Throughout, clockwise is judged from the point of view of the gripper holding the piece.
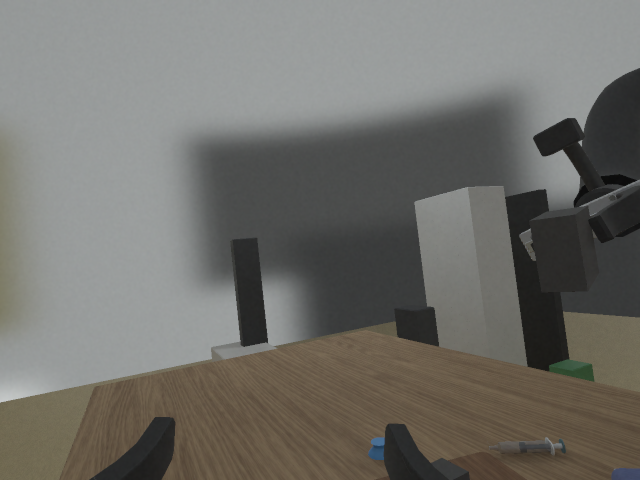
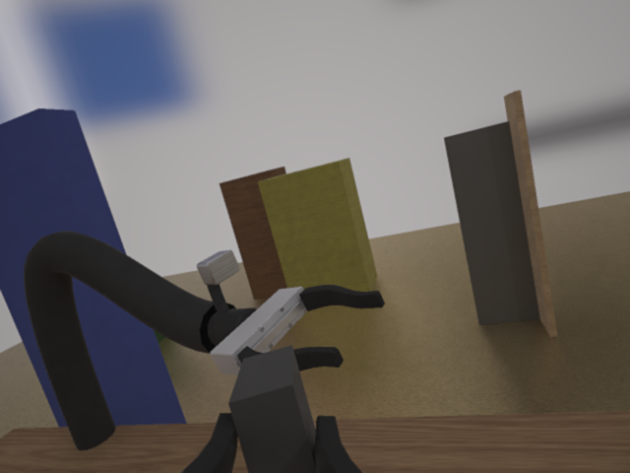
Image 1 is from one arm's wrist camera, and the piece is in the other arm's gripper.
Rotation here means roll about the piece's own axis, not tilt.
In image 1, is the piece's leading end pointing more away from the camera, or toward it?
toward
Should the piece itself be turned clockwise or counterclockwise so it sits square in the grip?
clockwise
